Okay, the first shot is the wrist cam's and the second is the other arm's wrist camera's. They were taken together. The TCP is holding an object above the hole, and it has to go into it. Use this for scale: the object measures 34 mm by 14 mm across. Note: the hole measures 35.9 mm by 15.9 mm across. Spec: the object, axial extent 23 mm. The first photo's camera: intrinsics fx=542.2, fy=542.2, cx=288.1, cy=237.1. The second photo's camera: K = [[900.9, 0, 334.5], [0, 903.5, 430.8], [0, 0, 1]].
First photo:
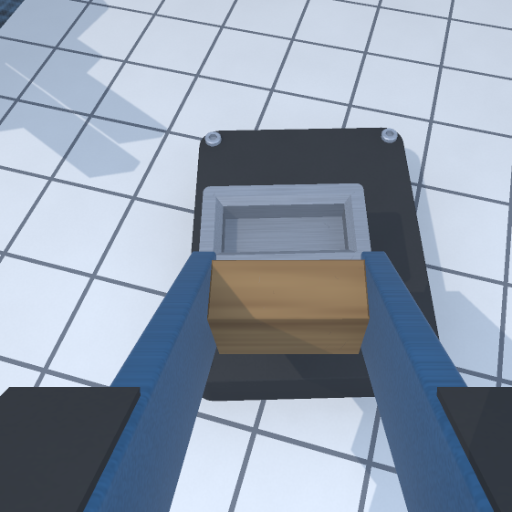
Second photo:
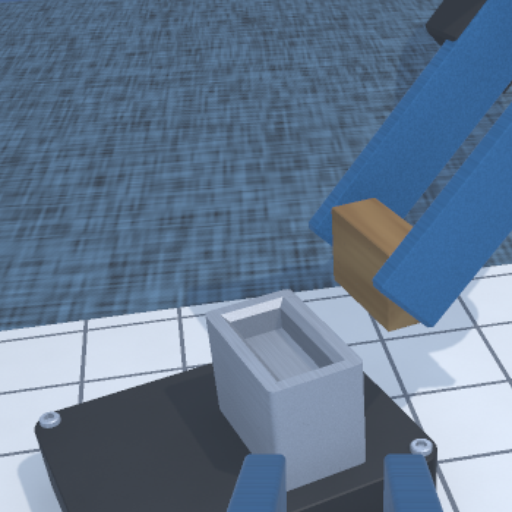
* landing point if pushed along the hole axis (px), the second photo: [381, 304]
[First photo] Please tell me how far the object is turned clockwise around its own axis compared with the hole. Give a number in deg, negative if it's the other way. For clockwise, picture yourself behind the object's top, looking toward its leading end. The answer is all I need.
2
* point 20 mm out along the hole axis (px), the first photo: [284, 180]
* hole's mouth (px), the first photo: [284, 223]
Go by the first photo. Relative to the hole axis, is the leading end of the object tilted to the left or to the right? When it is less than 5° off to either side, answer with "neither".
neither
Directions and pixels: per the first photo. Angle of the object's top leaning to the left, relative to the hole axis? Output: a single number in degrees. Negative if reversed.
1
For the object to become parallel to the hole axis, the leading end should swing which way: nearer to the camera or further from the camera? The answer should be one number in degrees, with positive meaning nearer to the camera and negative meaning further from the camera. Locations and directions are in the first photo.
1
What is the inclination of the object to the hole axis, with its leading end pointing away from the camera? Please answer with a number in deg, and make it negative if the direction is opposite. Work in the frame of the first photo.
1
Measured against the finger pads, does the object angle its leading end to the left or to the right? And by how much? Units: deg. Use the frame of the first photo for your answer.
0°
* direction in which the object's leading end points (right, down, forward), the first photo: [0.01, 0.51, 0.86]
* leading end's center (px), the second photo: [381, 299]
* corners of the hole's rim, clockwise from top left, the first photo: [222, 202], [344, 199], [349, 246], [220, 248]
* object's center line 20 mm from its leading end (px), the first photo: [288, 294]
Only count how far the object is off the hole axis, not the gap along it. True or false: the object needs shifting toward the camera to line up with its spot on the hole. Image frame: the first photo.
False
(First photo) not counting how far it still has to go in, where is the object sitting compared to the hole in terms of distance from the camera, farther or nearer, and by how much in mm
nearer, 32.4 mm
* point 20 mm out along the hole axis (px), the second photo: [273, 271]
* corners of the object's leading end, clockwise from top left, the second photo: [334, 280], [375, 269], [432, 320], [388, 332]
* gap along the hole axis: 1.7 mm
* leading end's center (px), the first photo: [288, 327]
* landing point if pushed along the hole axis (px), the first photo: [288, 330]
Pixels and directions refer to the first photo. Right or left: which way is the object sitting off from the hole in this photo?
right
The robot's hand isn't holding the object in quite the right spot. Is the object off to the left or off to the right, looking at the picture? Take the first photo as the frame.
It's off to the right.
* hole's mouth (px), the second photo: [280, 336]
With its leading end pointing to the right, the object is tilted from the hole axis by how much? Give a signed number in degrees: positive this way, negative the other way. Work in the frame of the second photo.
-1
